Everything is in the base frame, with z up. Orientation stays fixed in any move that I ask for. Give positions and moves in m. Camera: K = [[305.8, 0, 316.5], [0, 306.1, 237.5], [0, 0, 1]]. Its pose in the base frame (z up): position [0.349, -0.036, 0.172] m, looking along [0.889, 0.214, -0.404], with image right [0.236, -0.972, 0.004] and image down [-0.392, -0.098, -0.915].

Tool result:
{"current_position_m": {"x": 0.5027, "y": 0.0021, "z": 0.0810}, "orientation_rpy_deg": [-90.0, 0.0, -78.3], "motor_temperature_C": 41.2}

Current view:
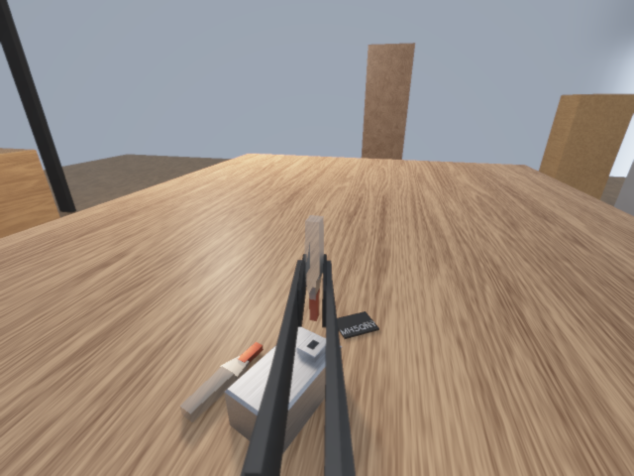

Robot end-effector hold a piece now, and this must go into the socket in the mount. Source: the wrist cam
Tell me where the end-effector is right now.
{"x": 0.5027, "y": 0.0021, "z": 0.0810}
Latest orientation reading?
[-90.0, 0.0, -78.3]
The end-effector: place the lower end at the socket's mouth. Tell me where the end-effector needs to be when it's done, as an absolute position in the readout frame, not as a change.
{"x": 0.4981, "y": 0.0019, "z": 0.0635}
